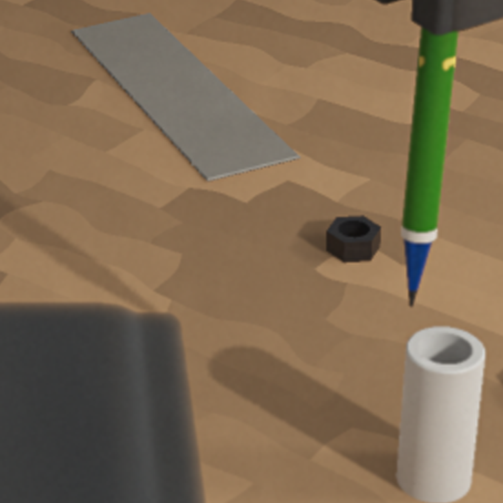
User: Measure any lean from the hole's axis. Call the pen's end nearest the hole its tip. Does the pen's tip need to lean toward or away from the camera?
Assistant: It needs to lean away from the camera.
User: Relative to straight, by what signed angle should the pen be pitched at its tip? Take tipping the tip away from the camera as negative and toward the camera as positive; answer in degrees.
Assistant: -7°
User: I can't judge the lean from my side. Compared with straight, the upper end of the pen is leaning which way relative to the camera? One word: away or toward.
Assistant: away
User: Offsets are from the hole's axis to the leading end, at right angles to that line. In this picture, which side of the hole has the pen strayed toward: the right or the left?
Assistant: It has strayed toward the left.
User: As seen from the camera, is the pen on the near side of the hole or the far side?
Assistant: far
